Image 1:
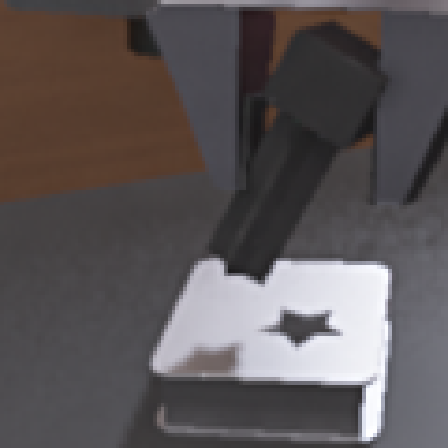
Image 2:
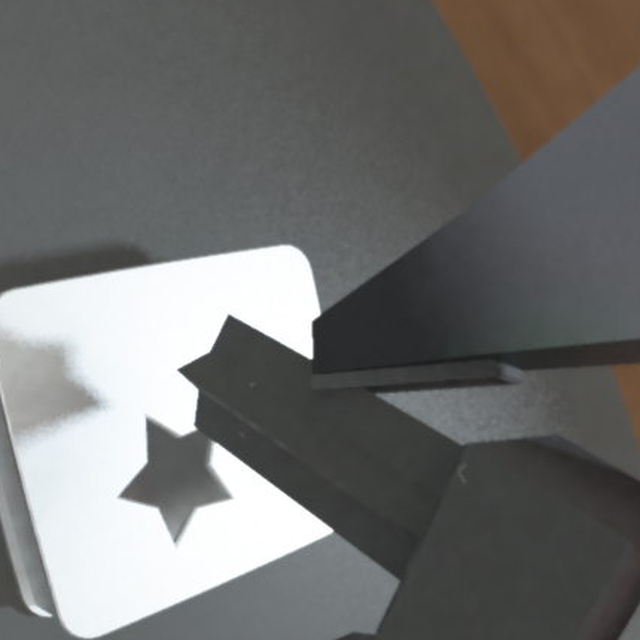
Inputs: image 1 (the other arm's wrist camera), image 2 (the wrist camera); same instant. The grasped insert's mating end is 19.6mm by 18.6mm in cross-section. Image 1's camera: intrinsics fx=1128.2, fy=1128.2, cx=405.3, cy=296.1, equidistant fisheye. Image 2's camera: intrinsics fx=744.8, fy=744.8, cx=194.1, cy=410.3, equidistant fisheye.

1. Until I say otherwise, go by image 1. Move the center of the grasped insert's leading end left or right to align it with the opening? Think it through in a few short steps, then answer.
Tip at [239, 264], opening at [302, 325]
Gap along the axis ≈ 17.4 mm
Pushed straight in, it lands at [241, 319]
Its miss has a component of 60.4 px left
Scale that way ≈ 3.49 px/mm
Offset = 60.4 / 3.49 = 17.3 mm
Final answer: right
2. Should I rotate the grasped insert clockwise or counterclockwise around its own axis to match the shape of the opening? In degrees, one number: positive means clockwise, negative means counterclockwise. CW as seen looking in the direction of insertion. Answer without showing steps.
-15
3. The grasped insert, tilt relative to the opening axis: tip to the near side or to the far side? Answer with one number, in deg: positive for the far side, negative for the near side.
+4
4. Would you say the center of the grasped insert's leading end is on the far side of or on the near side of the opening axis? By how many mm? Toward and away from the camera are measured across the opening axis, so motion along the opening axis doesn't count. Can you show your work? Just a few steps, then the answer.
Image 1: tip at [239, 264], opening at [302, 325]
Image 2: tip at [225, 371], opening at [179, 475]
Let g be the gap along the axis, d the offset away from image 1's camera, and s the offset to the right in image 1
s ≈ -17.3 mm
In image 1 it looks 17.5 mm out along the axis: 0.88 g + 0.47 d + 0.01 s = 17.5
In image 2 it looks -17.5 mm across the axis (down is positive): -0.51 d + 0.86 s = -17.5
Solving: g = 17.3 mm, d = 5.1 mm
Final answer: far side, 5.1 mm
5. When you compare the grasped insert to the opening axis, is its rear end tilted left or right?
right
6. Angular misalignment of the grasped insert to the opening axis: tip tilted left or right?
left
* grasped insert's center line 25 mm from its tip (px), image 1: [277, 191]
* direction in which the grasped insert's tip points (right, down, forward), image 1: [-0.48, 0.78, 0.40]
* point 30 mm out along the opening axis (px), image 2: [285, 486]
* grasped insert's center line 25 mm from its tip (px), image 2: [334, 442]
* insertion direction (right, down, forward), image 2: [-0.54, 0.02, 0.84]
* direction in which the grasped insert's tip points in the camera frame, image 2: [-0.59, -0.43, 0.68]
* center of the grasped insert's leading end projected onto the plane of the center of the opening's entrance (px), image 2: [169, 377]
